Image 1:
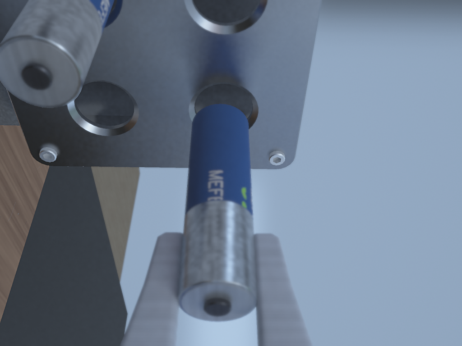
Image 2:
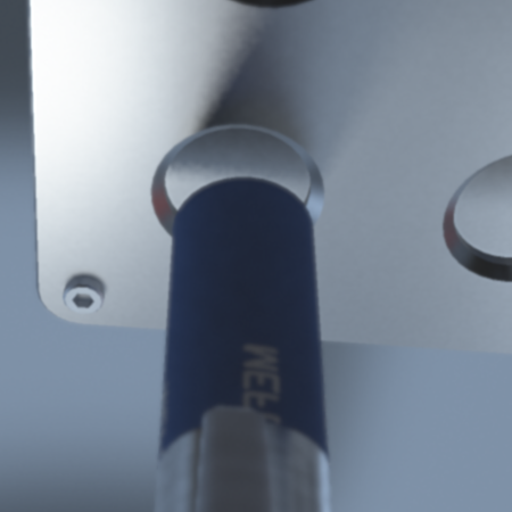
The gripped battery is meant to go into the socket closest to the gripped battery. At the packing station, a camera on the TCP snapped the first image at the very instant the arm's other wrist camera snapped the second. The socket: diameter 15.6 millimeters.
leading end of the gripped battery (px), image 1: [220, 125]
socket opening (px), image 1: [223, 111]
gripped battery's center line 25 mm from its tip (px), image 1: [219, 199]
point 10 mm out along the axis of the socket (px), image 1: [223, 136]
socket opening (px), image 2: [237, 196]
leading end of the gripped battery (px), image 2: [243, 230]
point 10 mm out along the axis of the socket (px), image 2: [237, 259]
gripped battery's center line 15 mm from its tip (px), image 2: [243, 335]
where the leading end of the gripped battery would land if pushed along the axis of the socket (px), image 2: [243, 190]
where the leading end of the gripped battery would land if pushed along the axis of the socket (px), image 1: [220, 109]
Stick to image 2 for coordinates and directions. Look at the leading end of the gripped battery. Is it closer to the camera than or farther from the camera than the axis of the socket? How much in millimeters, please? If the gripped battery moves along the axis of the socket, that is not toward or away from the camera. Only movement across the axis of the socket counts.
0.8 mm closer
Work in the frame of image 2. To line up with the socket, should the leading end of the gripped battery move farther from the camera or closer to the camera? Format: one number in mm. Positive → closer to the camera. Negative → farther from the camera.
-0.8
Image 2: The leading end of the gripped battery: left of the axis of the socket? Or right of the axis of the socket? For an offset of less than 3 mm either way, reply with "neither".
neither
